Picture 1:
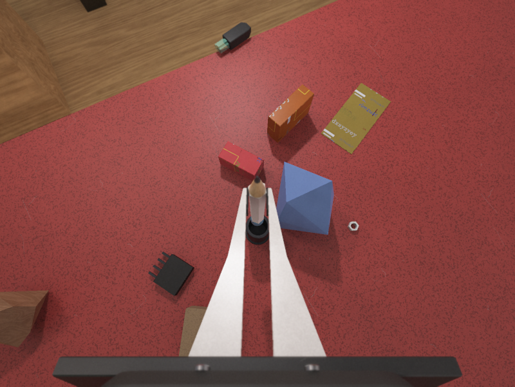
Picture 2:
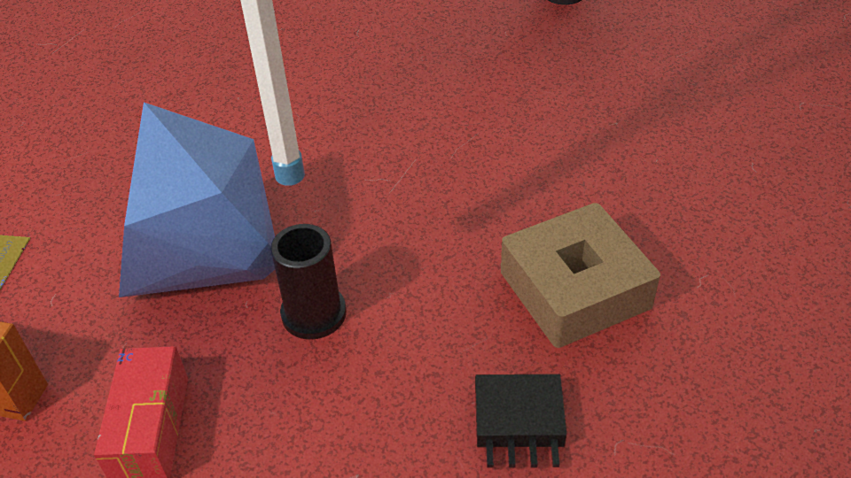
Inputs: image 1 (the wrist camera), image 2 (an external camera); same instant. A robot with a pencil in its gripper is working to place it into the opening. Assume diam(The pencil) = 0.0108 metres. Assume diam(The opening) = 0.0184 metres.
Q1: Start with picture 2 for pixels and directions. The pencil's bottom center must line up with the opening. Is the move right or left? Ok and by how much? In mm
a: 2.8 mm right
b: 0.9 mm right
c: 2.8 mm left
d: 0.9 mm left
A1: d
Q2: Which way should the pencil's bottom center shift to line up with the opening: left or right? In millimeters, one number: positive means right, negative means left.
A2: -0.9
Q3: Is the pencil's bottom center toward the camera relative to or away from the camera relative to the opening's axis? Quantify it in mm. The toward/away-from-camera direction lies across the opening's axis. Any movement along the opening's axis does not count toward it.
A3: 0.5 mm toward
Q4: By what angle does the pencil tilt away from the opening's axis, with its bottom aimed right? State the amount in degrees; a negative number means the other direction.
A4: 0.1
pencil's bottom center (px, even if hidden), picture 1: [257, 219]
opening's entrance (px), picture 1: [258, 225]
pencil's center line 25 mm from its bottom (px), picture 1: [257, 213]
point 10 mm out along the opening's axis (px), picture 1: [258, 224]
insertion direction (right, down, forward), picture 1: [0.00, 0.26, 0.96]
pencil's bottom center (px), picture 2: [290, 177]
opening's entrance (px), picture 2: [300, 244]
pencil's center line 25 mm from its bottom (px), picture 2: [280, 124]
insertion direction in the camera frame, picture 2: [0.03, 0.69, 0.73]
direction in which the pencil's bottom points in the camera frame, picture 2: [0.03, 0.69, 0.73]
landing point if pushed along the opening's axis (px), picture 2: [303, 245]
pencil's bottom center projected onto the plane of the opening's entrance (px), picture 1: [257, 226]
